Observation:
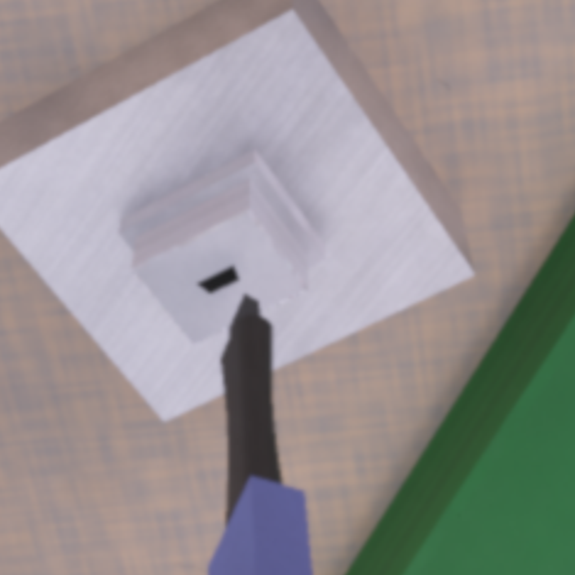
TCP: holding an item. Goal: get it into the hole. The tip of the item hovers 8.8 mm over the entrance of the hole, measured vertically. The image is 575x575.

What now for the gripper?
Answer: Tilt the item's tail end 3° to the left and 3° away from the viewer, pivoting on its leading end. Twist it 37° clockwise, as seen from its tail end. Shift the item 3.8 mm to the left and 2.4 mm away from the viewer. Then guide it straight in.
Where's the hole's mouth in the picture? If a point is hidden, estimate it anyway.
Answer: (220, 280)
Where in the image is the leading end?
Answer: (244, 312)
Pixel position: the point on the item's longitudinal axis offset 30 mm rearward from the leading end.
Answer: (253, 486)
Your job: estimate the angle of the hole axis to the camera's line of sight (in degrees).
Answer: 40°
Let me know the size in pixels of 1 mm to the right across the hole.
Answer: 6.8
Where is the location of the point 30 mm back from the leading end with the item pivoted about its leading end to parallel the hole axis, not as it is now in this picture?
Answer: (237, 497)
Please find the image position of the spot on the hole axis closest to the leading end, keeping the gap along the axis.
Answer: (217, 324)
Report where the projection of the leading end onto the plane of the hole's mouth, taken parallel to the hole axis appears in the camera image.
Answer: (246, 269)
